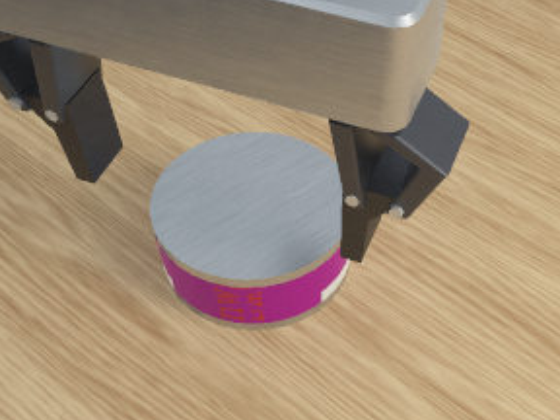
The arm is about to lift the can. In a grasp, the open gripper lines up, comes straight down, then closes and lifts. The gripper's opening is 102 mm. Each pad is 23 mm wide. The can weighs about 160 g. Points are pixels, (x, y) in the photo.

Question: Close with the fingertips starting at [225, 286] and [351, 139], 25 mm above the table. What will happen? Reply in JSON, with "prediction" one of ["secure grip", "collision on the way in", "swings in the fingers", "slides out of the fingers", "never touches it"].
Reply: {"prediction": "collision on the way in"}
